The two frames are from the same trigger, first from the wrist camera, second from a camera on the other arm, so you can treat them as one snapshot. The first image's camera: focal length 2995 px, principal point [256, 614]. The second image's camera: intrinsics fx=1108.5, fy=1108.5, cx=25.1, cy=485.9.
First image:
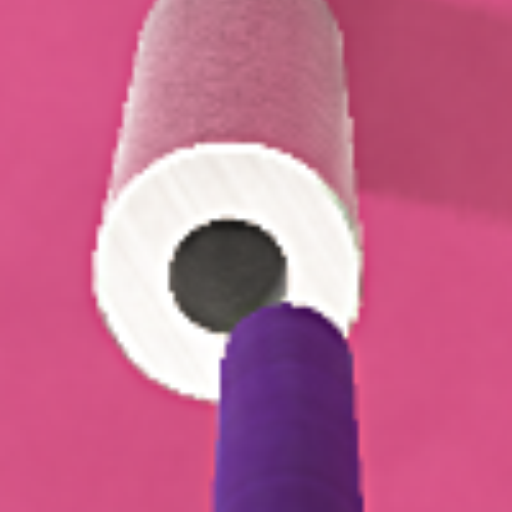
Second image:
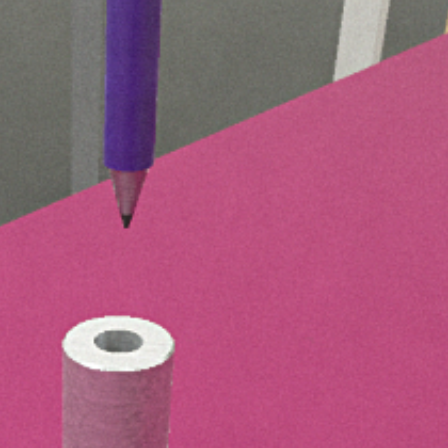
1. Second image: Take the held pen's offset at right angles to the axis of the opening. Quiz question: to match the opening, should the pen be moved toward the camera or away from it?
Toward it
